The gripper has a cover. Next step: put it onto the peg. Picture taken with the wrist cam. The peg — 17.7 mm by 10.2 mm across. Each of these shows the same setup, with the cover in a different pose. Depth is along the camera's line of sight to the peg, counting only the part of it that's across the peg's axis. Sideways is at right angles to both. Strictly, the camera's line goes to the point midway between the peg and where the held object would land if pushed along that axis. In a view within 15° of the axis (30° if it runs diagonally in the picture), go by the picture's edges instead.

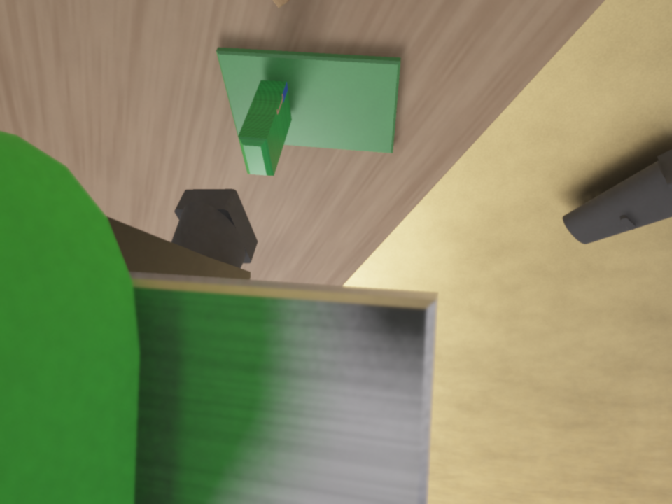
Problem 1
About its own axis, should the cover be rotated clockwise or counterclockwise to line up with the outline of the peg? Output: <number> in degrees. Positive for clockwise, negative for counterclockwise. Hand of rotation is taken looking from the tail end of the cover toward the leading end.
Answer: +7.4
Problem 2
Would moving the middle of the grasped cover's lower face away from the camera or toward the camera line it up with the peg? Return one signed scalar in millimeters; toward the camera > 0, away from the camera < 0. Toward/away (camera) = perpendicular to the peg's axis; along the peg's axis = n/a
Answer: -3
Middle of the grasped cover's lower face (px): [223, 217]
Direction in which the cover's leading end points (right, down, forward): [0.15, -0.77, 0.62]

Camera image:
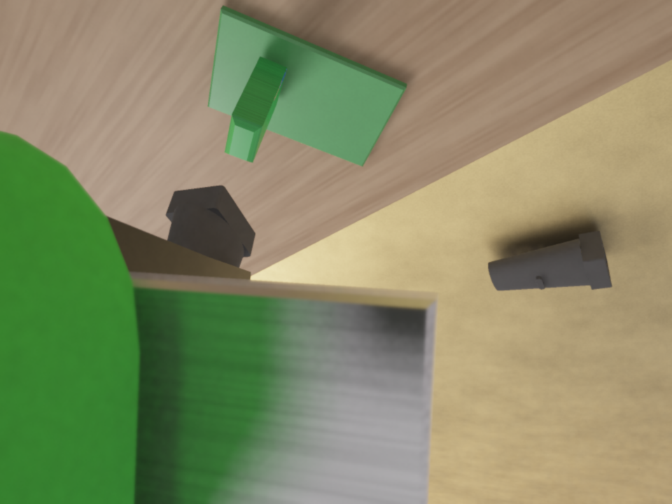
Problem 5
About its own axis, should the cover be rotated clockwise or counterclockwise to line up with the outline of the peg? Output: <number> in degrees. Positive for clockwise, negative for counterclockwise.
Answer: +33.7
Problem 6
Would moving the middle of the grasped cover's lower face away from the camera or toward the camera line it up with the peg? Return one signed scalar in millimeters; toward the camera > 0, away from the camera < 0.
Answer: +6
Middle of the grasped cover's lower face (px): [216, 213]
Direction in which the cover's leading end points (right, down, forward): [0.08, -0.82, 0.56]

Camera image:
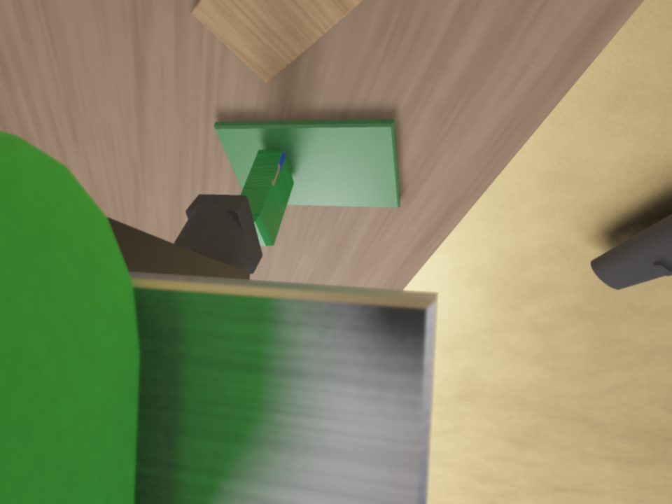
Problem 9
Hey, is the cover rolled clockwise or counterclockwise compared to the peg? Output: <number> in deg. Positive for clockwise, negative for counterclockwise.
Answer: 0.0
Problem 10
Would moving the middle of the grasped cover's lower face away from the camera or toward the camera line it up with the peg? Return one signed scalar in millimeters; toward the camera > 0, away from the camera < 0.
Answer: -14
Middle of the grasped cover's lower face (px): [231, 226]
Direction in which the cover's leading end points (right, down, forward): [0.21, -0.63, 0.75]

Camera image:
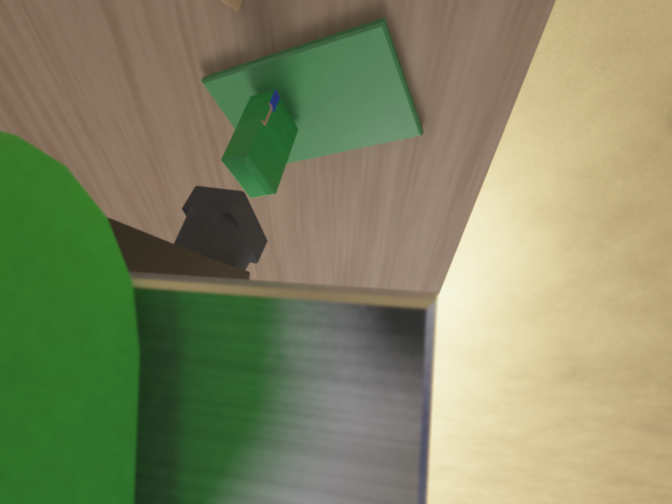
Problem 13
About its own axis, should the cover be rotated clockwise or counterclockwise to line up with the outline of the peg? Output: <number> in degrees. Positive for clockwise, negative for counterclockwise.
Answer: -14.4
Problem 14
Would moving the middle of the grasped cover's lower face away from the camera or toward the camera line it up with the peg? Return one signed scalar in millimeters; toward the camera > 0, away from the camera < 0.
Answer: +2
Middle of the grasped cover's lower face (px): [233, 214]
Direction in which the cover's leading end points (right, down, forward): [0.28, -0.81, 0.52]
